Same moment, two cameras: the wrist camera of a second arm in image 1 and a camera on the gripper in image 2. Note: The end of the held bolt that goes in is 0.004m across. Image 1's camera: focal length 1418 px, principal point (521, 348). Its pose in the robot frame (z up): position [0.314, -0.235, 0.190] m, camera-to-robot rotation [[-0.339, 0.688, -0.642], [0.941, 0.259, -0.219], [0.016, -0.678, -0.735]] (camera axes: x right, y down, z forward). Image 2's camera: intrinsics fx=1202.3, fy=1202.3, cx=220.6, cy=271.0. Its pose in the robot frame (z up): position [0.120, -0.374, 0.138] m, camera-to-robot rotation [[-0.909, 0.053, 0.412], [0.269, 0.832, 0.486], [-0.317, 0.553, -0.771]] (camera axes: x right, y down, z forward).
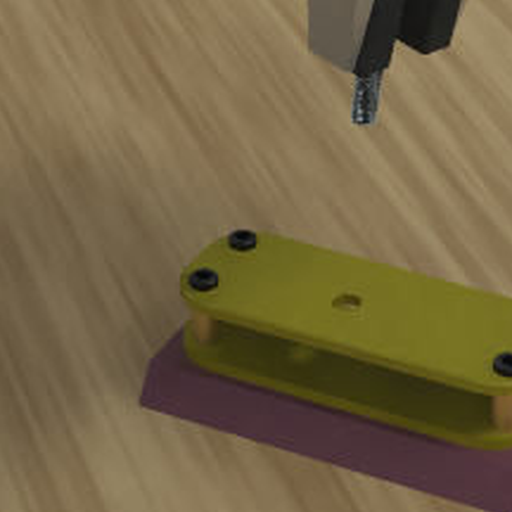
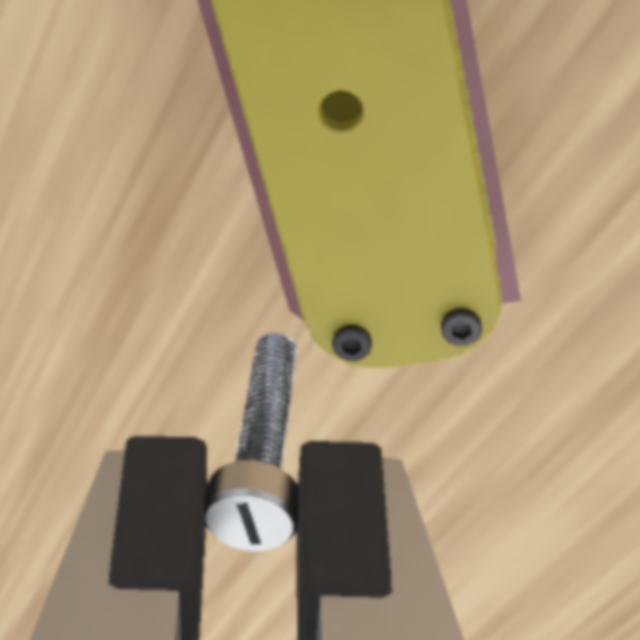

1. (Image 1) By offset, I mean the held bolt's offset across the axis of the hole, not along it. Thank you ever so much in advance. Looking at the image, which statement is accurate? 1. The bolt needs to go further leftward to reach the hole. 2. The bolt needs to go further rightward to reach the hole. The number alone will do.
1

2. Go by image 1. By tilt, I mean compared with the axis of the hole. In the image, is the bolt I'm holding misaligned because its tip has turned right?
No

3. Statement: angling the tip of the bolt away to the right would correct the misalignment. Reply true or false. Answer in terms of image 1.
true

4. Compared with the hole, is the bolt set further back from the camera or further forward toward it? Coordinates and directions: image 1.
Further forward

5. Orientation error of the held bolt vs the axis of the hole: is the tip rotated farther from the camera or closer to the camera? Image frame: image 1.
farther

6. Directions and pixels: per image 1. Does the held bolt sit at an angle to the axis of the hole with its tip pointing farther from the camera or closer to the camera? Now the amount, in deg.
6 degrees farther

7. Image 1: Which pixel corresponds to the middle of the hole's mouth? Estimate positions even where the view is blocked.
(346, 301)

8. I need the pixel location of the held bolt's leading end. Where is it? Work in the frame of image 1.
(363, 119)

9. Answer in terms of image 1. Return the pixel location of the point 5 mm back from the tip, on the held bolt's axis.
(366, 91)

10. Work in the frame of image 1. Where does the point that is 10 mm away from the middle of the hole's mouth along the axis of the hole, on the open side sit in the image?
(346, 252)

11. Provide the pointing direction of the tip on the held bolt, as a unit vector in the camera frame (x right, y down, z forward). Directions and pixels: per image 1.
[-0.19, 0.73, 0.66]

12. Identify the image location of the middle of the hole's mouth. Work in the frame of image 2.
(340, 111)

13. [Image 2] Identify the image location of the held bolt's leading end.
(276, 346)

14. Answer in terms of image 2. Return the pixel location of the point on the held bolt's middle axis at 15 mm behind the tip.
(256, 474)

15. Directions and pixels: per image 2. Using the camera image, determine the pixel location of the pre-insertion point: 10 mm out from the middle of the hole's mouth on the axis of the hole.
(335, 150)

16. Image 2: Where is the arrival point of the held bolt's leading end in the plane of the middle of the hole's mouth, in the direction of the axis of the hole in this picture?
(308, 156)

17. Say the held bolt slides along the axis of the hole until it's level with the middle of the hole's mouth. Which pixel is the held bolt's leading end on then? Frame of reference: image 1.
(359, 324)

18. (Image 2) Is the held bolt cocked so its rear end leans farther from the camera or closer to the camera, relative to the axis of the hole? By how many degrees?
8 degrees farther
